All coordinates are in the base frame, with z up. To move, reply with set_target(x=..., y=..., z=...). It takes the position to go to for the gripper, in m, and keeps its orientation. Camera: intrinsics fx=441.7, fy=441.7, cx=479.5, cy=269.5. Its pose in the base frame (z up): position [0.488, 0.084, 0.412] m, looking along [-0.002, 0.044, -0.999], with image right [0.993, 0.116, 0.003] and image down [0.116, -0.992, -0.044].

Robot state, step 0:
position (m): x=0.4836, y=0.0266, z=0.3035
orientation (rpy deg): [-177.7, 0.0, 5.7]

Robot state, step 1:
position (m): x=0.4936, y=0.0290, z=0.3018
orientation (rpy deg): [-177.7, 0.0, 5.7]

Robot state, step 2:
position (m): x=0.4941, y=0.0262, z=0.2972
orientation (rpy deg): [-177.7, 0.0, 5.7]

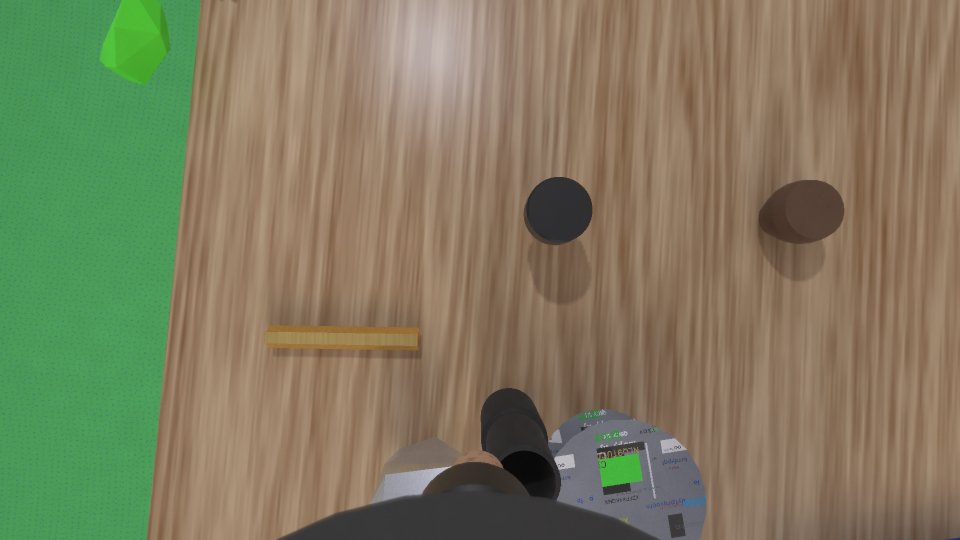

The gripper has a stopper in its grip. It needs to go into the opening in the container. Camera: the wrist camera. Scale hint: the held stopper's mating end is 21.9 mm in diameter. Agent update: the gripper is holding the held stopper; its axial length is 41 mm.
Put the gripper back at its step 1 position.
set_target(x=0.4936, y=0.0290, z=0.3018)
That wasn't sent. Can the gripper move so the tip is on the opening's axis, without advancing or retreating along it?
set_target(x=0.5118, y=0.0178, z=0.2972)
